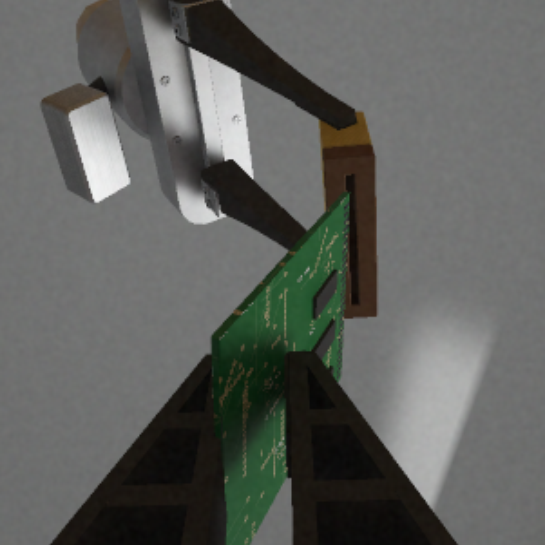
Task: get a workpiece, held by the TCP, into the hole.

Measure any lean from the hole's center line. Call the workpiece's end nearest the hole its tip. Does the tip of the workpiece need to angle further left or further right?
Further left

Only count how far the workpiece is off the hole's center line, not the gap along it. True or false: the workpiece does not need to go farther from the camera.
False

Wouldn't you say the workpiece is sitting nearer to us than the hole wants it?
Yes

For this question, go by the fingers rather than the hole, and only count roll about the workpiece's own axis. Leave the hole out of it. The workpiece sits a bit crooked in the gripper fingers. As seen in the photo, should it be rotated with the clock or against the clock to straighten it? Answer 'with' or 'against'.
against

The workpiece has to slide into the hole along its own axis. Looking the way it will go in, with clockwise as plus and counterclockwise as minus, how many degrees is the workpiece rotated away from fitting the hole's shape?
+3°

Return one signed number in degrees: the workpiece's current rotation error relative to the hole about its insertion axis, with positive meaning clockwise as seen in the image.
3

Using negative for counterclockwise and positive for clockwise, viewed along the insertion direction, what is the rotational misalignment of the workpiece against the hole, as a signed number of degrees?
+3°

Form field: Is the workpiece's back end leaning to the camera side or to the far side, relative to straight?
The back end leans 14° to the camera side.

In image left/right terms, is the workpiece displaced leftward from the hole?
Yes
